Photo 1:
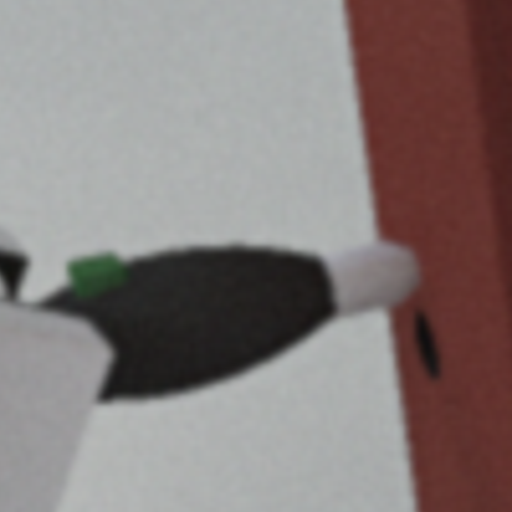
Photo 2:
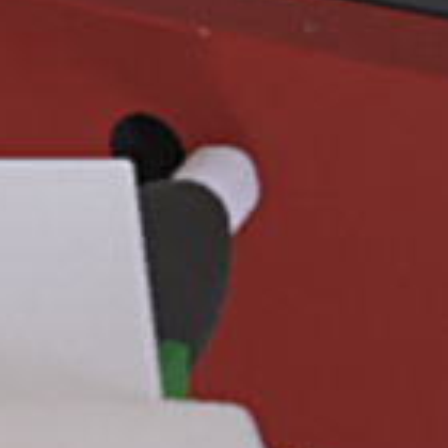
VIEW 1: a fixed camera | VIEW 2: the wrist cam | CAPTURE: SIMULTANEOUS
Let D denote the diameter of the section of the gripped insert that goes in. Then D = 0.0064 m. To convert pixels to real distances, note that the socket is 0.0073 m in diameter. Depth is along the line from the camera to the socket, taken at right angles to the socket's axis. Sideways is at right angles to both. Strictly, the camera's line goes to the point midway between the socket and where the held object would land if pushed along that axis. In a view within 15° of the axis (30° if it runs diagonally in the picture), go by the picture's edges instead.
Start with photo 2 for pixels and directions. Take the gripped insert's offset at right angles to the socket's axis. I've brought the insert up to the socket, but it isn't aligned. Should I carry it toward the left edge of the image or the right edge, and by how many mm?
The left edge, 6.1 mm
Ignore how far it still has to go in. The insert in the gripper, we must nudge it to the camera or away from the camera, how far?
Away from the camera, 5.2 mm.
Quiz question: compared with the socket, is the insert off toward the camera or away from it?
Toward it
